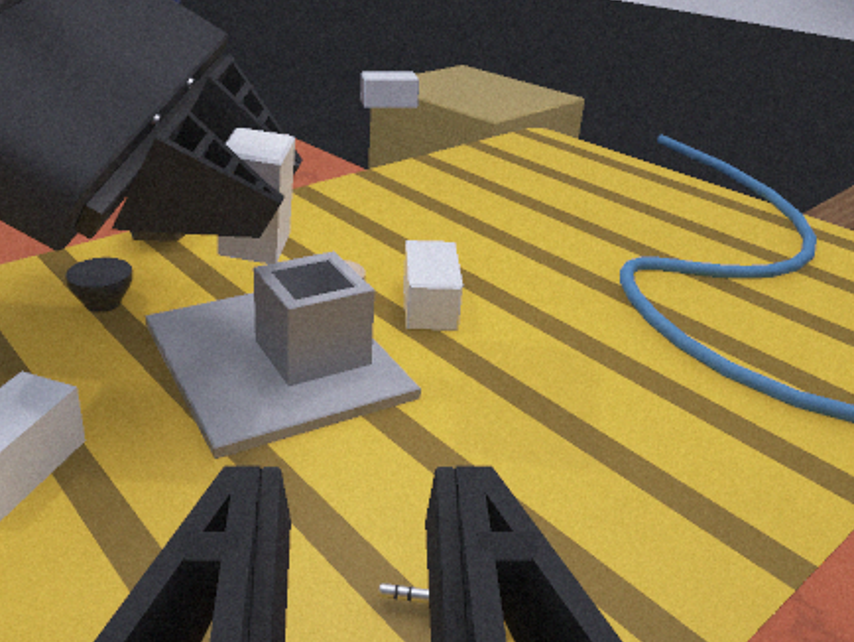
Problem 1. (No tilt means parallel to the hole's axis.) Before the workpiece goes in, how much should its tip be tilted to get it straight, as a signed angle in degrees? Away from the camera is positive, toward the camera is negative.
-7.0°
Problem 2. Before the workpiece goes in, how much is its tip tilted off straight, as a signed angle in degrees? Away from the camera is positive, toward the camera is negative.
+7.0°
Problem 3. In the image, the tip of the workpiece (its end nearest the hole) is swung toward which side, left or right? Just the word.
left
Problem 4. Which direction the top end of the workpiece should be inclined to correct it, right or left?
It should be inclined to the left.
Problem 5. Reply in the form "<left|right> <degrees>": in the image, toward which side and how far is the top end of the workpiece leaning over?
right 3.1
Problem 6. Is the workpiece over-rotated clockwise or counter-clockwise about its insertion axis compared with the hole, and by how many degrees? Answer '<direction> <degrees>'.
clockwise 35.4
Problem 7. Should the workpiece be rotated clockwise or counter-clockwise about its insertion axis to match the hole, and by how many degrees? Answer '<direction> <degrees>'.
counter-clockwise 35.4
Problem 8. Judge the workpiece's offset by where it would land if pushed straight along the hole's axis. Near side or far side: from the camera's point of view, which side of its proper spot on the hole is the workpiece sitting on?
Far side
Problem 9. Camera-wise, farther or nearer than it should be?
Farther
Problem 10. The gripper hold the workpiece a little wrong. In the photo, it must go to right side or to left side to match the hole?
Right side
